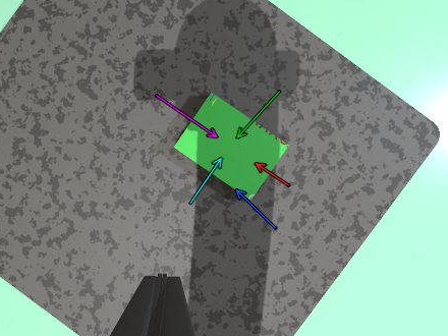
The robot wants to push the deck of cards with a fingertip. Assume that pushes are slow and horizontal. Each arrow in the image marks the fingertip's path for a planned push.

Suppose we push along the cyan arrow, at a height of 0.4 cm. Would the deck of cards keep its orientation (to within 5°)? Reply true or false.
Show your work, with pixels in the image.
The push goes from [190, 203] to [221, 158].
In the image, it goes mostly up.
The center of mass is at [230, 146].
The push's line passes through the center of mass.
Pushing up, through the center of mass, slides it with almost no turn.
Answer: true
